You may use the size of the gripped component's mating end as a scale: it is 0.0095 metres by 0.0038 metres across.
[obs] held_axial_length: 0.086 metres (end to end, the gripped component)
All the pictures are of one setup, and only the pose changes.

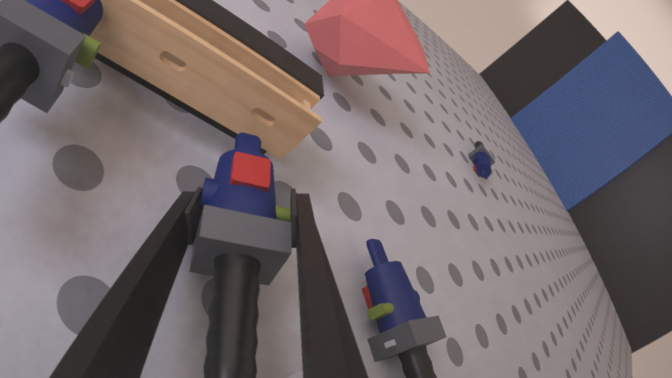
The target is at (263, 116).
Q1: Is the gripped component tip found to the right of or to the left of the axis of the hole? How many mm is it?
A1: 4.6 mm left

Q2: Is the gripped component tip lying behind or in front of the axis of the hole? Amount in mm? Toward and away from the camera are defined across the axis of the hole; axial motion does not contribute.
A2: 7.8 mm behind

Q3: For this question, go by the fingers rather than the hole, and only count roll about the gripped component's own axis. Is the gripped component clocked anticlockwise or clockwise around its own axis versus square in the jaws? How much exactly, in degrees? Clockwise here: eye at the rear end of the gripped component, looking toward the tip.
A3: 18 deg clockwise
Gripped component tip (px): (248, 137)
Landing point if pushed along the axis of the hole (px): (249, 132)

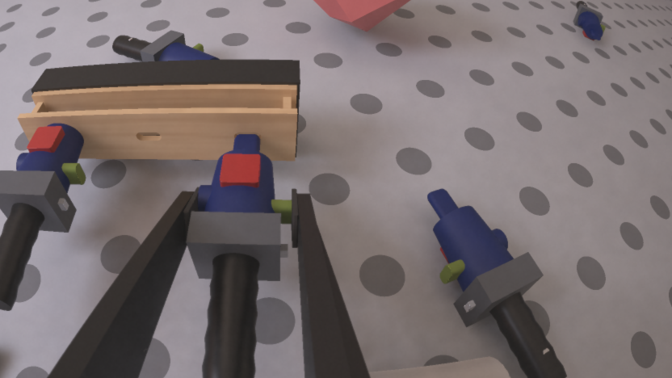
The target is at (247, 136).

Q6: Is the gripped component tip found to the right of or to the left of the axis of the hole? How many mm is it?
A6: 0.0 mm

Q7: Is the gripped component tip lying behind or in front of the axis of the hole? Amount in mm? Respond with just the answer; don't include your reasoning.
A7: 0.0 mm

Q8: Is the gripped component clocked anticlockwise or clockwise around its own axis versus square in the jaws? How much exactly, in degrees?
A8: 0 deg
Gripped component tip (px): (247, 137)
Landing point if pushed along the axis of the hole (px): (247, 136)

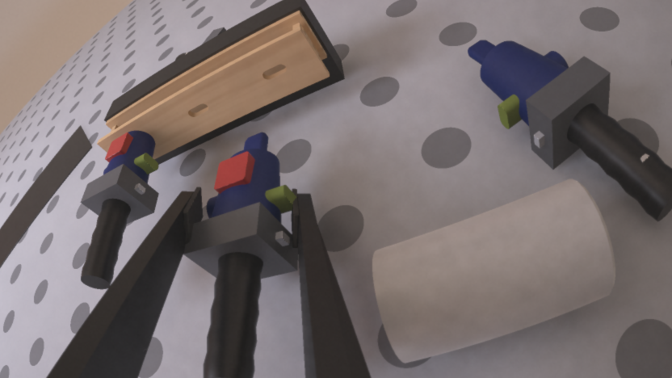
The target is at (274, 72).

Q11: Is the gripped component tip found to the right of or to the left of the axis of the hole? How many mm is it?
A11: 4.8 mm left

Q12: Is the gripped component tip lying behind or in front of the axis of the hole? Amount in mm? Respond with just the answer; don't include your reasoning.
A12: 13.0 mm behind

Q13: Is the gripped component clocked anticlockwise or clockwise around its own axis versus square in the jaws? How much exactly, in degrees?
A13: 31 deg anticlockwise
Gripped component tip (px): (256, 137)
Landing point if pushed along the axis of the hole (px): (260, 97)

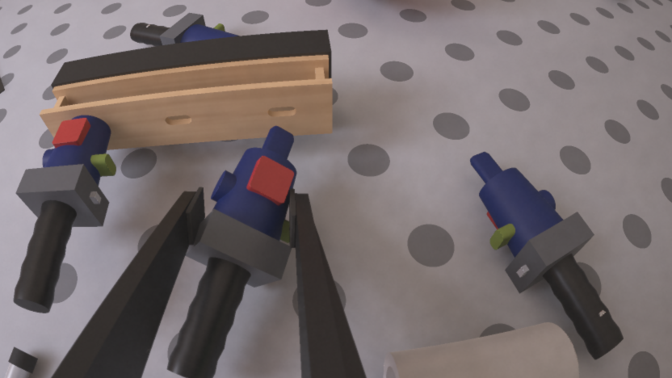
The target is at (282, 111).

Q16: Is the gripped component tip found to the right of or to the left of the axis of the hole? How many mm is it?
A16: 0.4 mm right

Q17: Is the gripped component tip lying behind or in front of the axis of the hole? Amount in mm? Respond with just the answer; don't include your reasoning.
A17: 5.2 mm behind

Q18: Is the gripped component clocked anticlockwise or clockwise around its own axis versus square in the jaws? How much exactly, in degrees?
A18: 25 deg clockwise
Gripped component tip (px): (283, 132)
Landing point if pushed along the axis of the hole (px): (283, 122)

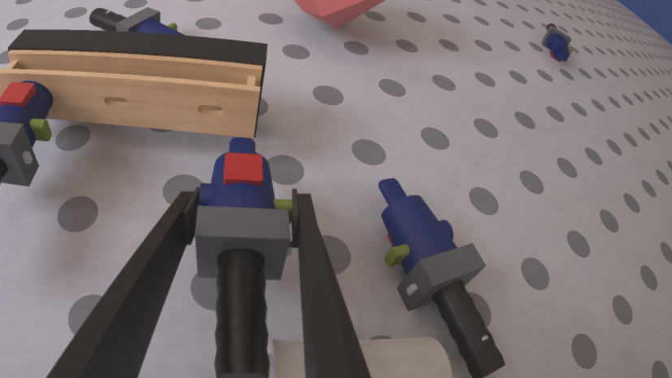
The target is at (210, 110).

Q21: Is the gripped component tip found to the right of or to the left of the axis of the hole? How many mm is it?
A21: 13.7 mm right

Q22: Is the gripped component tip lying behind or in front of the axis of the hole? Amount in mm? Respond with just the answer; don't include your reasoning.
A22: 3.3 mm behind

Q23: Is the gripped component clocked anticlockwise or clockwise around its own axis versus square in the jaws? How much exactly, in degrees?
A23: 7 deg clockwise
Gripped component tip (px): (242, 140)
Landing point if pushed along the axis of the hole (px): (244, 122)

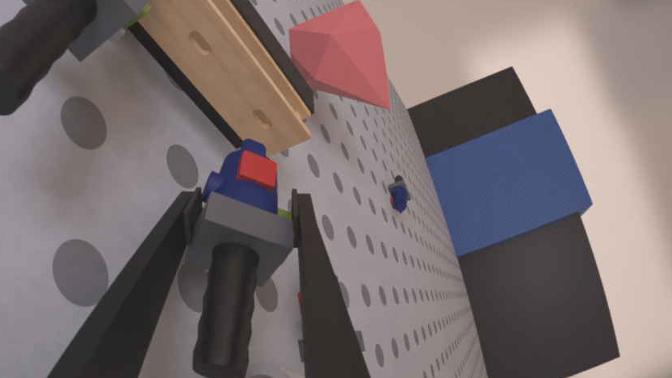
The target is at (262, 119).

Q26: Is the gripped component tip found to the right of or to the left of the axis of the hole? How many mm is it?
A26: 1.8 mm left

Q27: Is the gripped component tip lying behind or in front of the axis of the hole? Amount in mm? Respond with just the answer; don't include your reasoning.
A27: 6.2 mm behind

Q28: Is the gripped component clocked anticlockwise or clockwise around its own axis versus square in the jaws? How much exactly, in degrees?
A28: 25 deg clockwise
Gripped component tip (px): (254, 144)
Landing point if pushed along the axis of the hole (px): (256, 131)

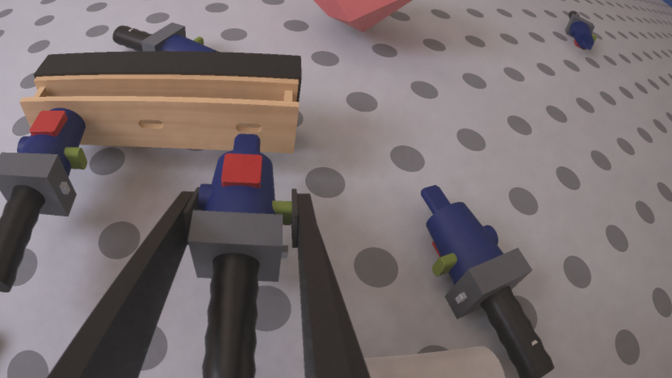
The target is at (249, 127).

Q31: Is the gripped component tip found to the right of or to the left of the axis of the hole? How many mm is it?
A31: 0.1 mm left

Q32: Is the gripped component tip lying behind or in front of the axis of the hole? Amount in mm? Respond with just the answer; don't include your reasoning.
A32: 0.1 mm behind

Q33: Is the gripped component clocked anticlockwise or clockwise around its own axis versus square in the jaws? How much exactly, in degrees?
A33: 3 deg clockwise
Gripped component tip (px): (247, 137)
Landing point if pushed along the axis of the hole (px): (248, 128)

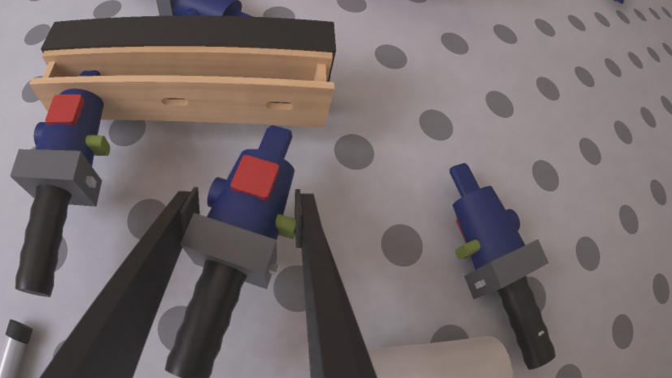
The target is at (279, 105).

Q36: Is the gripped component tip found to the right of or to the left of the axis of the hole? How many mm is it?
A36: 0.6 mm right

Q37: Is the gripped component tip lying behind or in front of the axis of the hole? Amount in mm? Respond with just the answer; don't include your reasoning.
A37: 2.5 mm behind

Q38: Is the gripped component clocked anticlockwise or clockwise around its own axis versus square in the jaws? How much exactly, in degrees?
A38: 0 deg
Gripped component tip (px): (280, 129)
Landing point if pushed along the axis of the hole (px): (281, 109)
